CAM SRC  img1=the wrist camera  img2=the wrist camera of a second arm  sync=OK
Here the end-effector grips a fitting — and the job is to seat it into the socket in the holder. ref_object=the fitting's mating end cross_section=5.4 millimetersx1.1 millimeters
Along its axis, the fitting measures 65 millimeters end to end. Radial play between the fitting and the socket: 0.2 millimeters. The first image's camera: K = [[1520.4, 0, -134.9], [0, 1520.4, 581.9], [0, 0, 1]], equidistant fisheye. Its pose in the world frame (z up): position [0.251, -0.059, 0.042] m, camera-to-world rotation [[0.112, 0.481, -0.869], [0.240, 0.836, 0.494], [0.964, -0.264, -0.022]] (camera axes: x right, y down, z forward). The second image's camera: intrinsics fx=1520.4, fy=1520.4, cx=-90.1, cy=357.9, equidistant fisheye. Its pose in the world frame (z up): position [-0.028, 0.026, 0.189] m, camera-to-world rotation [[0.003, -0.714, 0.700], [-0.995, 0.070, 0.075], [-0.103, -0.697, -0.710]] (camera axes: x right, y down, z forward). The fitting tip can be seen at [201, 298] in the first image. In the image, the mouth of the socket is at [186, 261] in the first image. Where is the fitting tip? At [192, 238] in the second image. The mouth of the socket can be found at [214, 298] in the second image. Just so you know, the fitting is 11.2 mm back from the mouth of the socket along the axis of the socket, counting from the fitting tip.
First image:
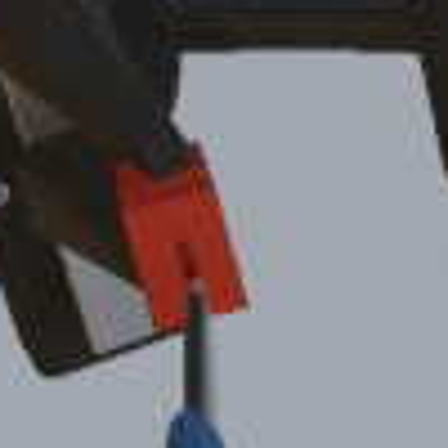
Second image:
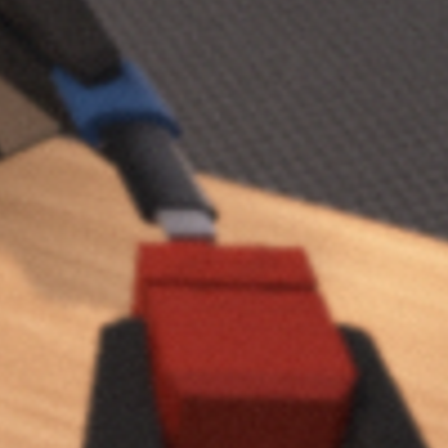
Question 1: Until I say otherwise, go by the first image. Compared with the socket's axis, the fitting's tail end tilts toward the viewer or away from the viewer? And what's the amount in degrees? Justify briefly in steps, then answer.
If it were straight, the fitting would be seen about 22° from end-on
It's seen about 27° from end-on
Its tail end leans 27 - 22 = 5° away from the viewer, so its tip points toward the viewer
So: 5° away

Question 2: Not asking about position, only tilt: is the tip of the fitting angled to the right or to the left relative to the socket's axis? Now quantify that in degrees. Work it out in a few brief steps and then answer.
Tip at [201, 298]
30 mm back along its center line: [200, 433]
If it were straight, that would be at [227, 407]
The difference has a component of 31.5 px to the left
At about 9.91 px/mm, that's 31.5 / 9.91 = 3.2 mm
Its tail end leans asin(3.2 / 30) = 6° that way, so its tip points to the right
So: 6° right

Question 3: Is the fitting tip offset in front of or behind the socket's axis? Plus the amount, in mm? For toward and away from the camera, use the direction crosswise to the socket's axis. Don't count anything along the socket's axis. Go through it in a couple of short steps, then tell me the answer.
The first image: tip at [201, 298], socket at [186, 261]
The second image: tip at [192, 238], socket at [214, 298]
Let g be the gap along the axis, d the offset away from the first image's camera, and s the offset to the right in the first image
s ≈ 0.6 mm
In the first image it looks 4.6 mm out along the axis: 0.35 g + 0.94 d = 4.6
In the second image it looks 6.5 mm out along the axis: 0.52 g + 0.26 d + 0.81 s = 6.5
Solving: g = 11.2 mm, d = 0.7 mm
So: 0.7 mm behind

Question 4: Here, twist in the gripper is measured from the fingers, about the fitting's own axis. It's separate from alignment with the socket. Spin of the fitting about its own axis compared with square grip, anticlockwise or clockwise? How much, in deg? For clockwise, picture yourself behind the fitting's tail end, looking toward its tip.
22° anticlockwise

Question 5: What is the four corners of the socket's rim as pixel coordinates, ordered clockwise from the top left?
[174, 242], [186, 238], [199, 281], [187, 284]

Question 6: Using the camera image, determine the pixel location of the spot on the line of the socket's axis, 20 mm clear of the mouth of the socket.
[201, 322]

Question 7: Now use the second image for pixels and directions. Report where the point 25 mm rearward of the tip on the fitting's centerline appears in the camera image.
[147, 160]

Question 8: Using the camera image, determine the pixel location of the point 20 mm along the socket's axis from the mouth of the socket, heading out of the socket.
[187, 205]

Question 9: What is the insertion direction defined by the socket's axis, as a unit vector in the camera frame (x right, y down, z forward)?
[-0.03, 0.54, -0.84]

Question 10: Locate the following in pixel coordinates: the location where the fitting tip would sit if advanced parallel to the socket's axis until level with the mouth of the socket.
[207, 292]

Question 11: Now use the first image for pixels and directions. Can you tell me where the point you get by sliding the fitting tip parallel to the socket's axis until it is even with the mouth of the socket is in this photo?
[193, 265]

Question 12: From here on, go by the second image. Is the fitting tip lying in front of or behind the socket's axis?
in front

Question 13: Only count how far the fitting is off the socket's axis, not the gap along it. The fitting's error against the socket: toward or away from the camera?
Toward
